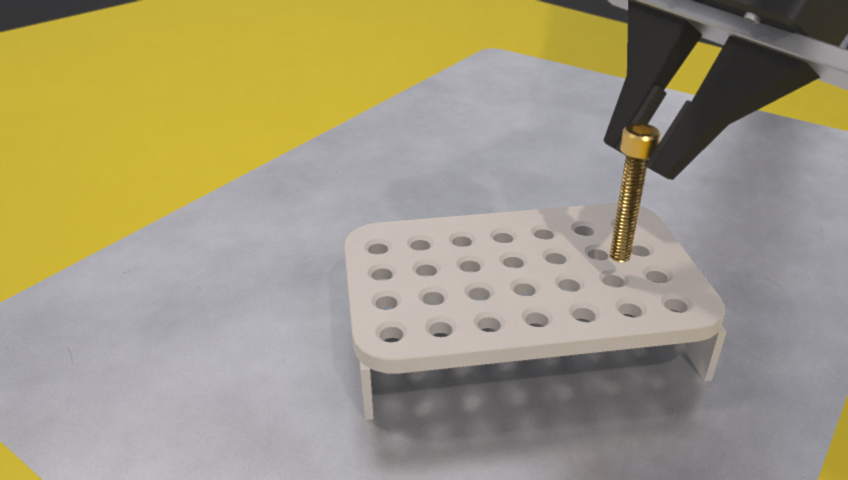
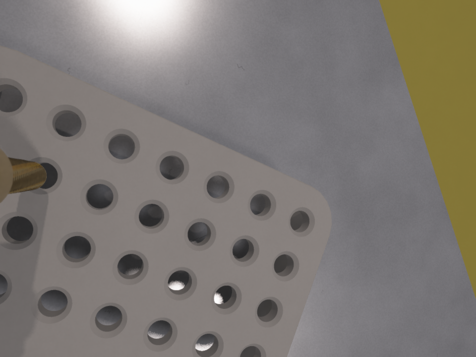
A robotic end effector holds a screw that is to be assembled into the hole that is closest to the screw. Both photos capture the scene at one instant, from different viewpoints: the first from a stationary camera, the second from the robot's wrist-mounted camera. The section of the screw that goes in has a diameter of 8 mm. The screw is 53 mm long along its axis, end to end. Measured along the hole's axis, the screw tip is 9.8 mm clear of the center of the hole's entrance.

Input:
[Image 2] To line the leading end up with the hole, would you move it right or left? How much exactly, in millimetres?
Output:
0.9 mm right
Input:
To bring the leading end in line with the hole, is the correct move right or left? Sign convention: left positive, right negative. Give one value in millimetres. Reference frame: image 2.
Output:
-0.9
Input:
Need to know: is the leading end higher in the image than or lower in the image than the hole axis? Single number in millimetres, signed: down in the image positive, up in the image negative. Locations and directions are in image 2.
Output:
0.0
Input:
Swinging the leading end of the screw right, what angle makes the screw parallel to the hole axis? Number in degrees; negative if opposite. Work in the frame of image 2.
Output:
0
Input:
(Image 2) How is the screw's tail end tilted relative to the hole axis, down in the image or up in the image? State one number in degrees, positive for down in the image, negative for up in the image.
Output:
0
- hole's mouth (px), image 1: (613, 278)
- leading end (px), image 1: (619, 257)
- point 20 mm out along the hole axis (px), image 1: (621, 235)
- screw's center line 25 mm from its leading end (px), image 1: (629, 200)
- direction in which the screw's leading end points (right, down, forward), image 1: [0.01, 0.82, 0.57]
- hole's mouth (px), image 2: (41, 175)
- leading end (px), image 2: (31, 175)
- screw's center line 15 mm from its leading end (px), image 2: (17, 175)
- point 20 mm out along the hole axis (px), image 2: (26, 175)
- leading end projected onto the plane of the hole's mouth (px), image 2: (38, 175)
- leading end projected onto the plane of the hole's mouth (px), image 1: (615, 277)
